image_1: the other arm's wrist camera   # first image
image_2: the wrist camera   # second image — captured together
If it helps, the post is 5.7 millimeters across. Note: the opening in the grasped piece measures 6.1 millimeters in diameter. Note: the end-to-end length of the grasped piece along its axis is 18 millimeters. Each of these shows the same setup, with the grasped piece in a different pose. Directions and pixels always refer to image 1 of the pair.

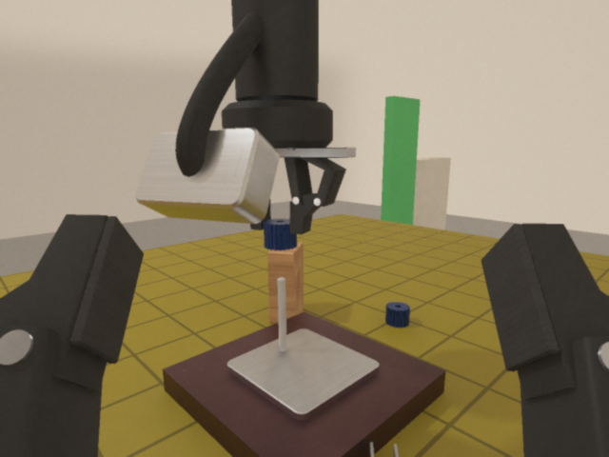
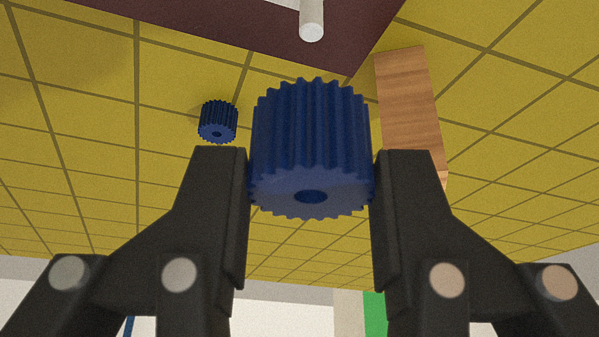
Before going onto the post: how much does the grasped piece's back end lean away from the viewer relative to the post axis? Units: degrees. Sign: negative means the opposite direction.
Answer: 0
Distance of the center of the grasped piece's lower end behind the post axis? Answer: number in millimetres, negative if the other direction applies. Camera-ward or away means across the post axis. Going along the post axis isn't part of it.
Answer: 0.0
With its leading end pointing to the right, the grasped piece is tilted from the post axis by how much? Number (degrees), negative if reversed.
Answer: 0
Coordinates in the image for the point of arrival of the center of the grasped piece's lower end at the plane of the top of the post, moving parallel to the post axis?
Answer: (281, 278)

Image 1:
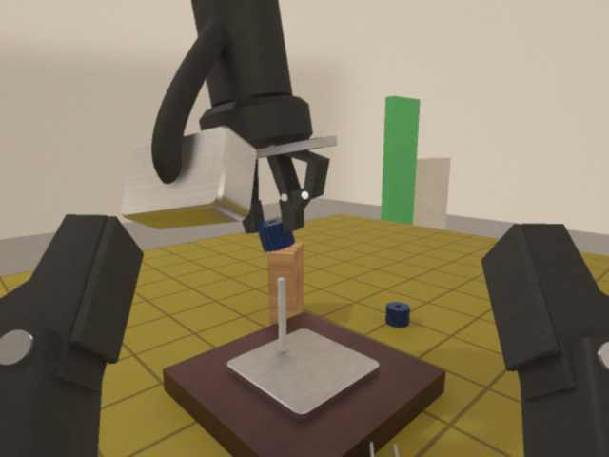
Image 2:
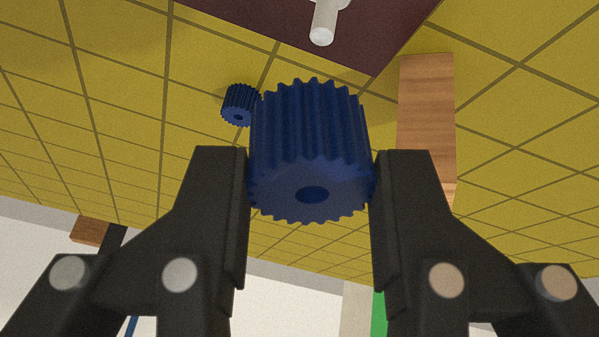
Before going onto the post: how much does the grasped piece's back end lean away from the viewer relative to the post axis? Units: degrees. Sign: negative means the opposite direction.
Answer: -2
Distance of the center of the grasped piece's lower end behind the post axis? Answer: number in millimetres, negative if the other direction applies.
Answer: -0.8
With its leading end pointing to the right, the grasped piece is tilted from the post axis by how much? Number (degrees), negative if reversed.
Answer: 14
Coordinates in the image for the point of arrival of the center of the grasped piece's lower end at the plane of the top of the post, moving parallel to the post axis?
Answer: (280, 279)
